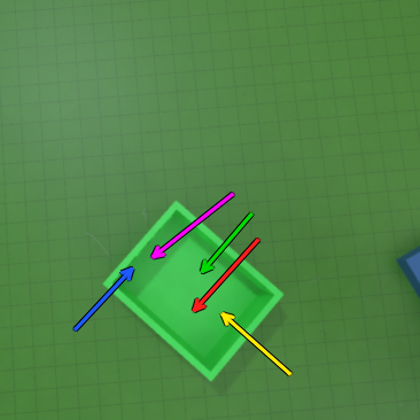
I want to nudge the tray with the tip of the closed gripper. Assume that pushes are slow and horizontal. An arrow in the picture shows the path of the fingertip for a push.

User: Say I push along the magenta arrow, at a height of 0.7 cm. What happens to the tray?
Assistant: It slides, and turns counterclockwise by about 45° (seen from above).

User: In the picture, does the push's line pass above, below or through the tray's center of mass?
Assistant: Above it

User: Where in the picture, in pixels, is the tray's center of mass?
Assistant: (190, 286)

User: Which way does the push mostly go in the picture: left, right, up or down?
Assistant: left
